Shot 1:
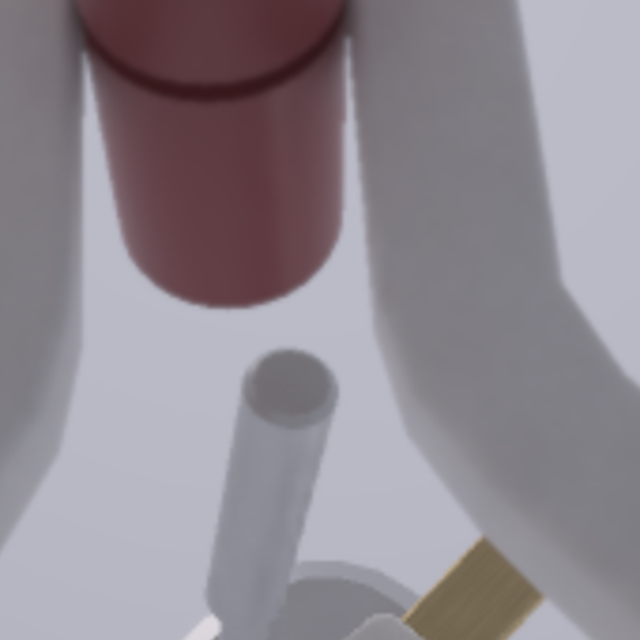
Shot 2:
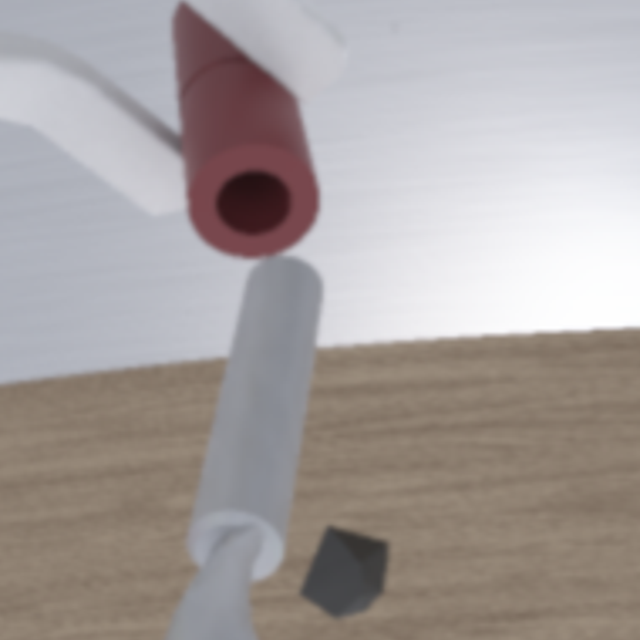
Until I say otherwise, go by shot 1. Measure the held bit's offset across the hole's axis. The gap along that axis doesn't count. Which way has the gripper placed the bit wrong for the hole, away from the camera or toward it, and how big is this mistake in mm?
Toward the camera, 1.5 mm.
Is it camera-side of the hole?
Yes.
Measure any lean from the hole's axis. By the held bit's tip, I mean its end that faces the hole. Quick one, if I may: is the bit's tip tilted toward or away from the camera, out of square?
Away
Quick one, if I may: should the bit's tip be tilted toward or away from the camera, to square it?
Toward
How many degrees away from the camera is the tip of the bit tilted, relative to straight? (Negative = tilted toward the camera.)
7.5°
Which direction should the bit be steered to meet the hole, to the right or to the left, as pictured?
It should be steered to the left.
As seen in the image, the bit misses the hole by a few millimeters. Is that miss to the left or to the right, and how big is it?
To the right, 2.8 mm
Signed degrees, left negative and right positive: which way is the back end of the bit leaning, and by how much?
-8.1°
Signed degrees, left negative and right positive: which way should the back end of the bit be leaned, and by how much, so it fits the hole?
+8.1°
